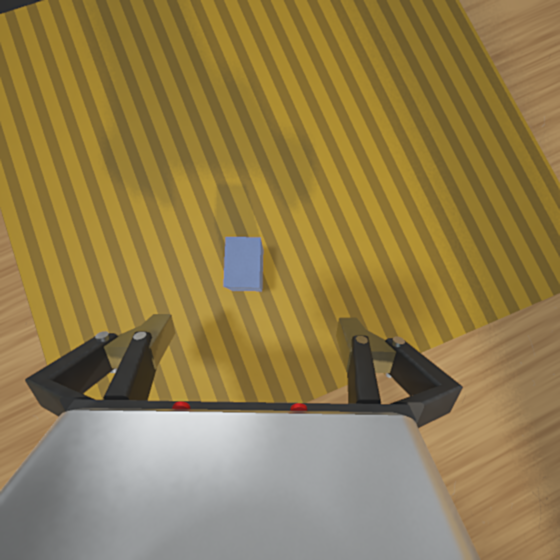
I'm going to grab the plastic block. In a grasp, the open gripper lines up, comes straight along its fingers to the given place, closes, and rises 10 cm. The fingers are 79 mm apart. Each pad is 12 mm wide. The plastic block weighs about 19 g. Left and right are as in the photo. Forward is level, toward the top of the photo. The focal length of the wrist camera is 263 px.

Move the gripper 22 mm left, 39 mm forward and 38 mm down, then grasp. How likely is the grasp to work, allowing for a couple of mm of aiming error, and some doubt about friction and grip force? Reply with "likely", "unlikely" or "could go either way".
likely
